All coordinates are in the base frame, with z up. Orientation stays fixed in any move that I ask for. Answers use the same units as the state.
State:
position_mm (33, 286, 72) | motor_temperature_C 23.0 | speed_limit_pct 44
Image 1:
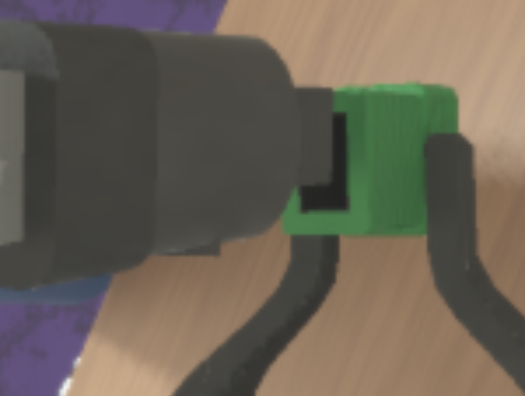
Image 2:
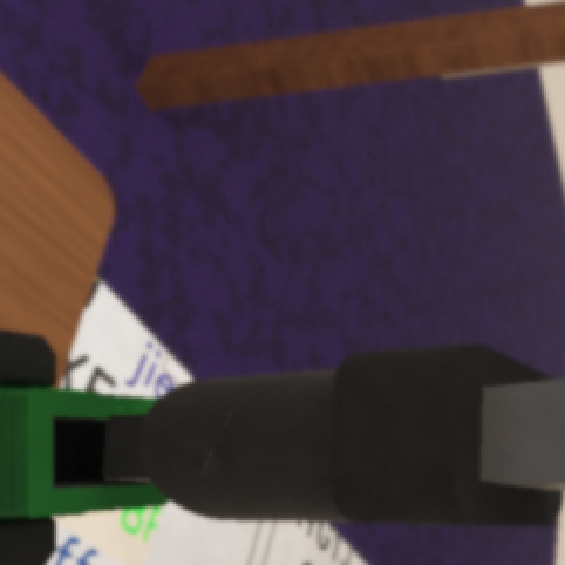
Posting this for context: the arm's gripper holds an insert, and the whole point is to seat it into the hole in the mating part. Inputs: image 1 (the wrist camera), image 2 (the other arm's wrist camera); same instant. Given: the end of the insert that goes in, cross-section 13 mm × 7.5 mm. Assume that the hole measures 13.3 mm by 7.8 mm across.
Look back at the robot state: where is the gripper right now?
(33, 286, 72)

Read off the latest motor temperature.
23.0 C
